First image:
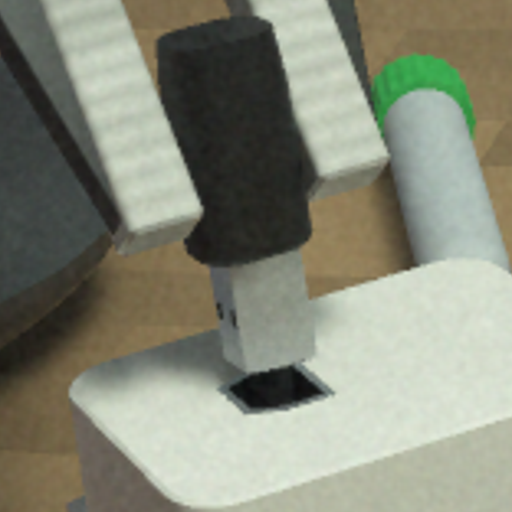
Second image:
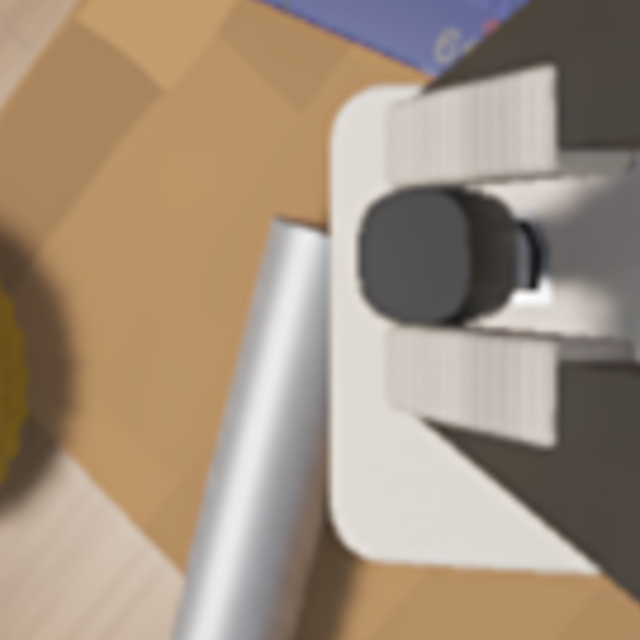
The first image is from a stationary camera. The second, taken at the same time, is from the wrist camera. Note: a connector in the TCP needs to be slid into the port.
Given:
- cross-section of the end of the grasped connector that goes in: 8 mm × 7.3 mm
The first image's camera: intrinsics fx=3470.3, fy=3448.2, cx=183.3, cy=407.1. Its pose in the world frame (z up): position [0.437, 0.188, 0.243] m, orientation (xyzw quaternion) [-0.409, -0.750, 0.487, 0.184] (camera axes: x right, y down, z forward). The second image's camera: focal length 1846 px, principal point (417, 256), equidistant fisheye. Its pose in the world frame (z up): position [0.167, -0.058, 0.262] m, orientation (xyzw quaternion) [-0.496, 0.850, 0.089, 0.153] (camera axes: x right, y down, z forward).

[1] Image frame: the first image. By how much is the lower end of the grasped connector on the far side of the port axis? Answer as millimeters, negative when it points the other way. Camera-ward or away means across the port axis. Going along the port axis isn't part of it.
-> 0.0
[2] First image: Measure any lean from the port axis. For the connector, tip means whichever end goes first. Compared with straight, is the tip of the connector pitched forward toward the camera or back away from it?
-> The tip is pitched forward toward the camera.
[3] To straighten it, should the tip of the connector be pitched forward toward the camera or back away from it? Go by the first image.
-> The tip should be pitched back away from the camera.
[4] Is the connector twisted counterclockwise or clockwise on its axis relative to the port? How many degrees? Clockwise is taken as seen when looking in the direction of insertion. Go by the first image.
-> 0.0°
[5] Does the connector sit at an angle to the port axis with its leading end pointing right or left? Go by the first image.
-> right
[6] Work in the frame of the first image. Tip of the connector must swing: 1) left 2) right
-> 1
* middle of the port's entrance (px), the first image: (273, 388)
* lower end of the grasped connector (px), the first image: (269, 358)
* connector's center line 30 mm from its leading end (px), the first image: (220, 73)
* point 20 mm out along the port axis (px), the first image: (251, 210)
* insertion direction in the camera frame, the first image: [0.12, 0.88, 0.46]
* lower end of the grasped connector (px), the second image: (490, 254)
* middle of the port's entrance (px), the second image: (500, 255)
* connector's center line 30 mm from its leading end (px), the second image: (423, 256)
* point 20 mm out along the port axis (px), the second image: (434, 255)
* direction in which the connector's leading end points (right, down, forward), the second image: [0.23, -0.01, 0.97]
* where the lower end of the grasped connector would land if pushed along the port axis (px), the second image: (500, 254)
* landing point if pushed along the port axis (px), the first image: (272, 389)
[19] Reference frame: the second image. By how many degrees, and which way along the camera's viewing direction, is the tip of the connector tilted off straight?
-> 7.3° away from the camera
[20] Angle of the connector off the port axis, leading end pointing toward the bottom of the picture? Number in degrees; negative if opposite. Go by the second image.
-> -0.4
